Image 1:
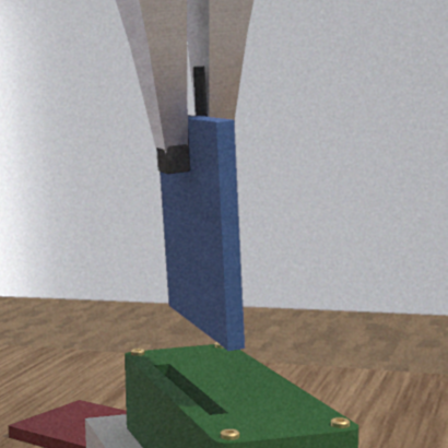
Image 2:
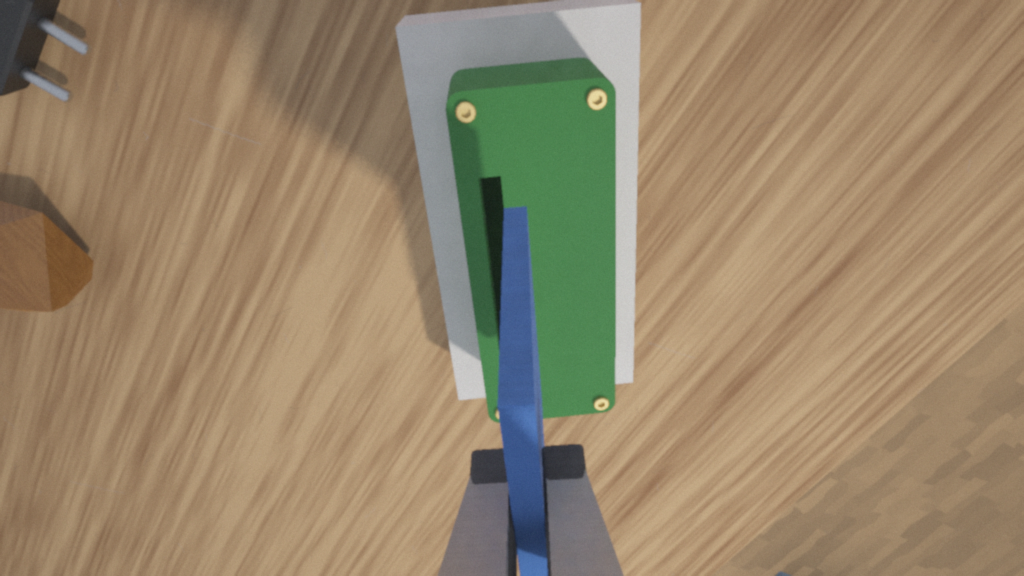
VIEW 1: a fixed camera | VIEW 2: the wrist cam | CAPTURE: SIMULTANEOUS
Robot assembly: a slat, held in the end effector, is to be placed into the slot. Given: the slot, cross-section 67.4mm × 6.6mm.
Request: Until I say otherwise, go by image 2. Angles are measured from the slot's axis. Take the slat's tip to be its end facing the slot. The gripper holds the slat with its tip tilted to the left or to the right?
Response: The tip is tilted to the right.
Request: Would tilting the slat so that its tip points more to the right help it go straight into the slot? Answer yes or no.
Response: no
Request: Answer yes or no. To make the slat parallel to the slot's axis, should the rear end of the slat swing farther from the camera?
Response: No
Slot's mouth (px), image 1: (187, 387)
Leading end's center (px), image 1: (203, 325)
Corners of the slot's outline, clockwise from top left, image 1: (153, 365), (169, 363), (228, 413), (209, 415)
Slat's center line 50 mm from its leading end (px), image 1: (195, 185)
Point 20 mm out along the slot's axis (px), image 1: (187, 333)
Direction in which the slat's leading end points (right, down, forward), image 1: [0.10, 0.95, 0.28]
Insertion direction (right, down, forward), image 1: [0.05, 0.97, 0.24]
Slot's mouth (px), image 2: (500, 277)
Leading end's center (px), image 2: (524, 312)
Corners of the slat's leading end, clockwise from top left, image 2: (504, 207), (526, 206), (541, 398), (523, 399)
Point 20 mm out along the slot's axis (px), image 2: (503, 311)
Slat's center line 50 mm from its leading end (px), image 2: (528, 444)
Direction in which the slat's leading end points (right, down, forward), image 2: [0.00, -0.54, 0.84]
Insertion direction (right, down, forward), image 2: [-0.06, -0.50, 0.86]
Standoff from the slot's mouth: 22 mm
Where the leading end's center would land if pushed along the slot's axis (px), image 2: (519, 275)
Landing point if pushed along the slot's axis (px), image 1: (204, 385)
